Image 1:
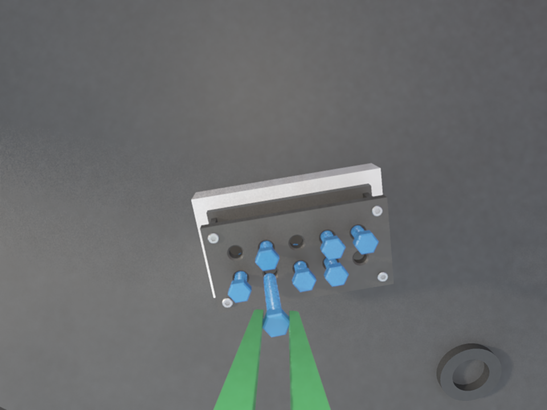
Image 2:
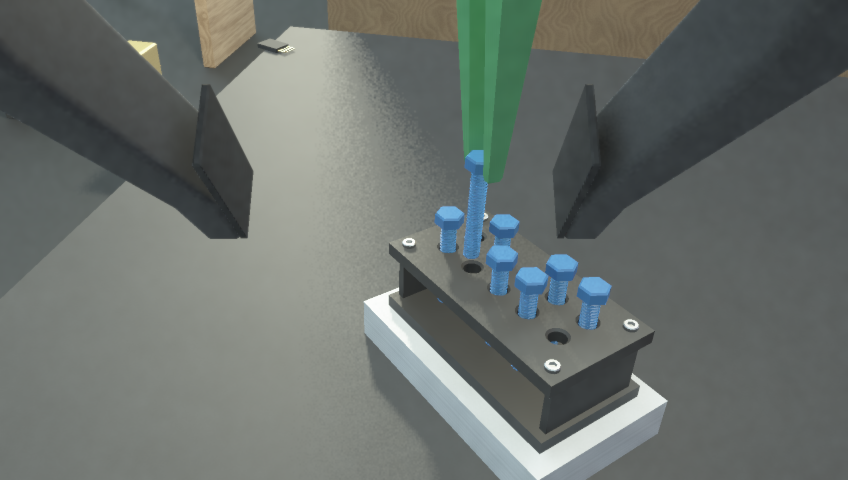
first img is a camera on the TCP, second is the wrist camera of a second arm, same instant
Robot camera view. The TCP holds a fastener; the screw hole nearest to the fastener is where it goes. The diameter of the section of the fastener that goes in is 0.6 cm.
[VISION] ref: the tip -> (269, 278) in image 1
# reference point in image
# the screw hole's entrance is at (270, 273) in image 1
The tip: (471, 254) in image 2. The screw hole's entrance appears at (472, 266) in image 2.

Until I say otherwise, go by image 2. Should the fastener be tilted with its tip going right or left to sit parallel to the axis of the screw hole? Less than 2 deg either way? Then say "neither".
neither
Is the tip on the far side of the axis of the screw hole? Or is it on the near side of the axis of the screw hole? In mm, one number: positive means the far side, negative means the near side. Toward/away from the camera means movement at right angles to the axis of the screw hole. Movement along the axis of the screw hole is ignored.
0
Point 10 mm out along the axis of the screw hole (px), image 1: (271, 282)
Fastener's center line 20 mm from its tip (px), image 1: (272, 299)
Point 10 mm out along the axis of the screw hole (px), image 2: (474, 243)
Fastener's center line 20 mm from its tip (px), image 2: (476, 207)
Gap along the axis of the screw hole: 5 mm
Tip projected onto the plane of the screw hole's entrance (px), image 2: (470, 265)
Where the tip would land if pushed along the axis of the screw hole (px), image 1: (269, 273)
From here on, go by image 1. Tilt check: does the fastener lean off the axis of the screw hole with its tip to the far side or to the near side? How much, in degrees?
0.6 deg to the far side
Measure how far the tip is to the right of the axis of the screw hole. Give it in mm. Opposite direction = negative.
-1
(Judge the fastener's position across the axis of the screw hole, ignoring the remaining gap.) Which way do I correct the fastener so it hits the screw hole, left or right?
right
